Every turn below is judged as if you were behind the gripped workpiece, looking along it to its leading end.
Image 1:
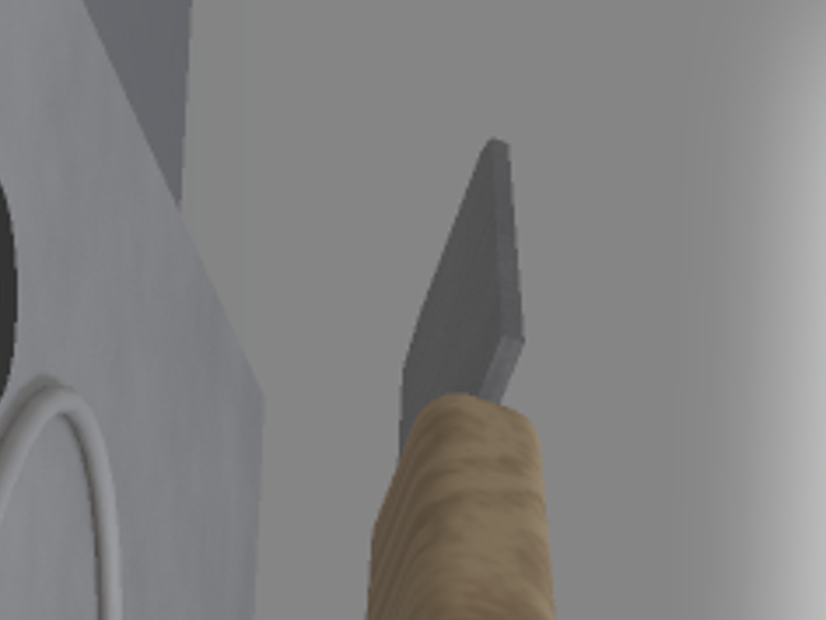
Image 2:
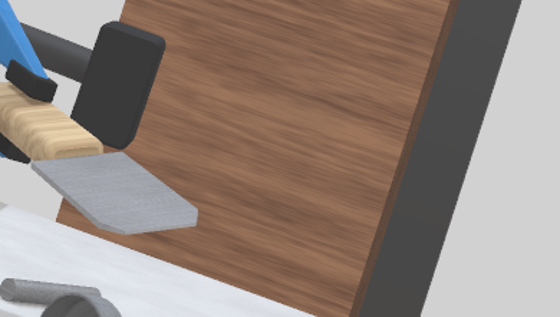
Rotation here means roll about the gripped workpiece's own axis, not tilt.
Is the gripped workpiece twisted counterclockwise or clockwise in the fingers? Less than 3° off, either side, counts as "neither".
Clockwise
